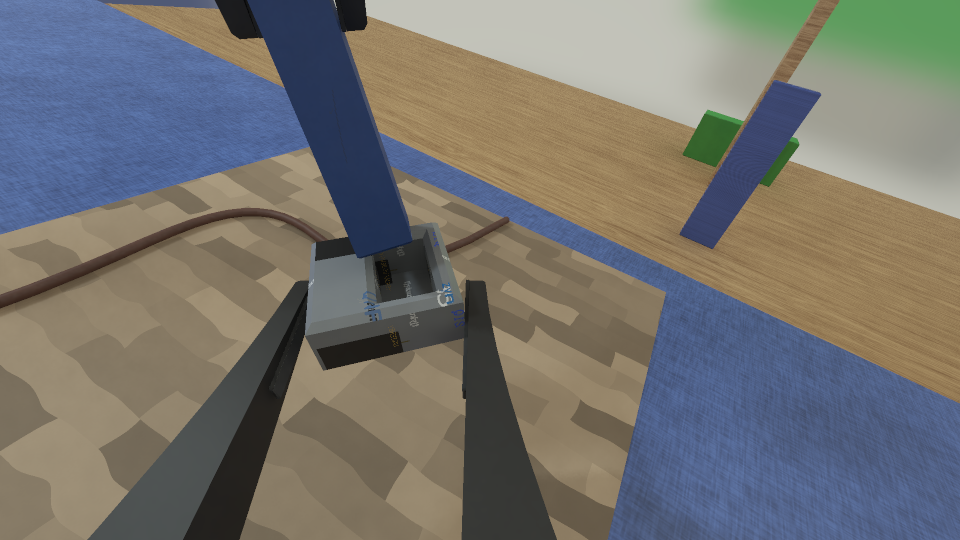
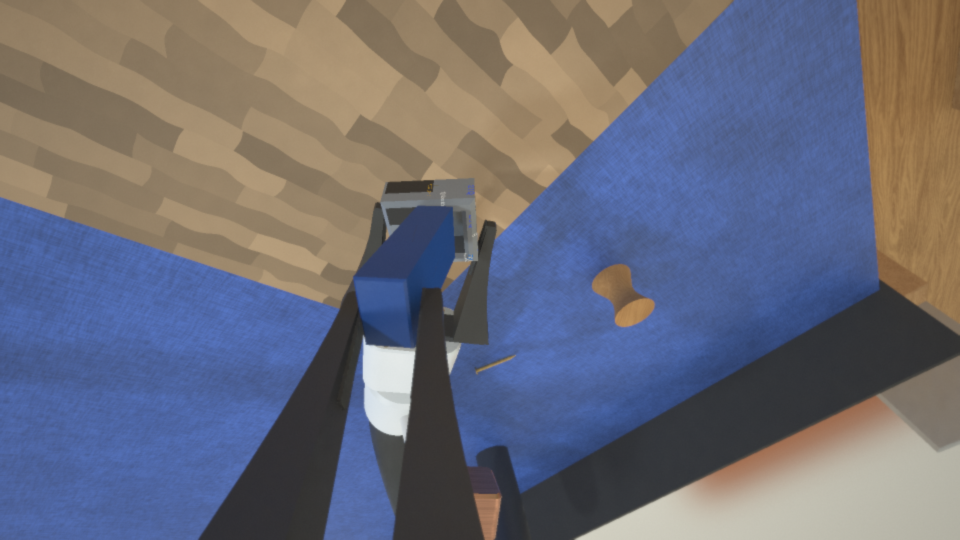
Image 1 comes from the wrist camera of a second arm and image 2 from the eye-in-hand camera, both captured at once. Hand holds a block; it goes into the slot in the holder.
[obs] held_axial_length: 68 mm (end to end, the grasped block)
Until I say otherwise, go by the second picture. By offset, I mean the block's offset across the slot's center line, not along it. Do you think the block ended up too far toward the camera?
Yes

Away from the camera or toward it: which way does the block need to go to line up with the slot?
away

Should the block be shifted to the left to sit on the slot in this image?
No

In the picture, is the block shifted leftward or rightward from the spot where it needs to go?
It's shifted leftward.

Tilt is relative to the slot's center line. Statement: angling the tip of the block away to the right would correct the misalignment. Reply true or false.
false

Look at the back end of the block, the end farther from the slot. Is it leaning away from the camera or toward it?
Toward it

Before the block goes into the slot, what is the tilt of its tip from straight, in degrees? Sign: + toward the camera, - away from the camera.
-17°
